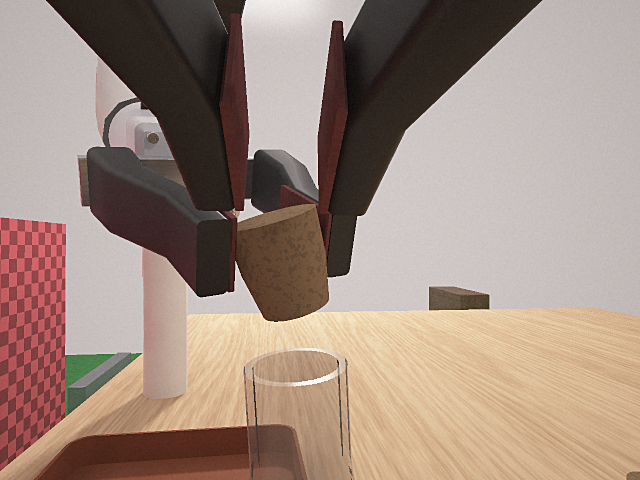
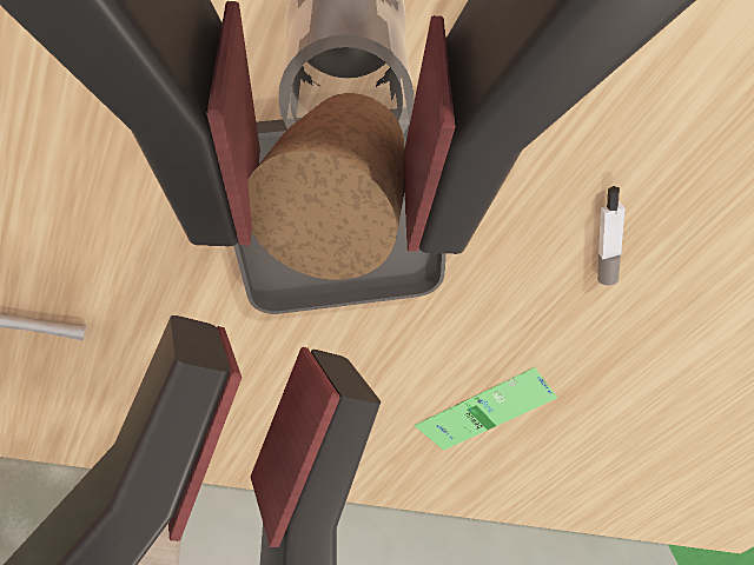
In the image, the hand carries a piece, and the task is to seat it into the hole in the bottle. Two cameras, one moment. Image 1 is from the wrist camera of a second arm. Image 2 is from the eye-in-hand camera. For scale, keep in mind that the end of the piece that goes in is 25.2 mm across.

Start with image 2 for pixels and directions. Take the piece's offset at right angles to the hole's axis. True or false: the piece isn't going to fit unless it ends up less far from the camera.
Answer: False

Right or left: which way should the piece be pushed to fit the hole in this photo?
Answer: It should be pushed to the left.

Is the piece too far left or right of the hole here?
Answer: right

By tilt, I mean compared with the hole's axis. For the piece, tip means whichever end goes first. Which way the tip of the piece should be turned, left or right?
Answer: It should be turned to the left.

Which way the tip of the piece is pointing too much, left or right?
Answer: It points too much to the right.
